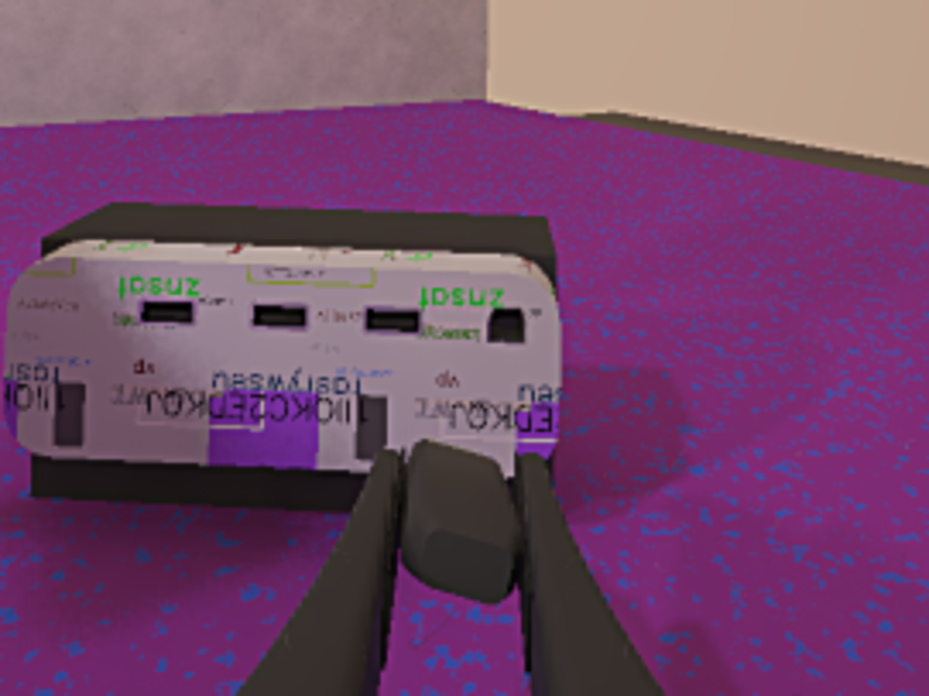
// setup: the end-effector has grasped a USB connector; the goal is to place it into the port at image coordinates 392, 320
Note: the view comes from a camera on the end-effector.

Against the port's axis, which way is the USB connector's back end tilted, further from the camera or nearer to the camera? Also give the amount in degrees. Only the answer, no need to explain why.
nearer, 14.6 degrees
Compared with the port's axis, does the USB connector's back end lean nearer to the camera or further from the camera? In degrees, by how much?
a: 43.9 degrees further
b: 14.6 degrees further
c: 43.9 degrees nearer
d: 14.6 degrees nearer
d
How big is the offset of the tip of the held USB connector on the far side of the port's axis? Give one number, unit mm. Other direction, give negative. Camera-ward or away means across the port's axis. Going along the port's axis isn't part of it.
+11.5
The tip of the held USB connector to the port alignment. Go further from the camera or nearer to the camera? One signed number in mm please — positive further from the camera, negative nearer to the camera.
-11.5
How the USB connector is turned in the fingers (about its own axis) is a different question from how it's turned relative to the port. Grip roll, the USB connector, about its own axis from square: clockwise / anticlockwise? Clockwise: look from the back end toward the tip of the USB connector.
clockwise
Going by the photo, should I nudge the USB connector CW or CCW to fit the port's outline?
Nudge it 13.9° CCW.
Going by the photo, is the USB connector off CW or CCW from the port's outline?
It's off 13.9° CW.
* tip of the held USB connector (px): [449, 456]
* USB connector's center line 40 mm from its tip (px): [462, 541]
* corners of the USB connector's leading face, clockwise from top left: [422, 435], [482, 452], [476, 478], [415, 460]
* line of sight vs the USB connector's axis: 15.2 degrees
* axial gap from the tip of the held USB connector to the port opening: 27.5 mm
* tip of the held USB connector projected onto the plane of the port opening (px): [455, 387]
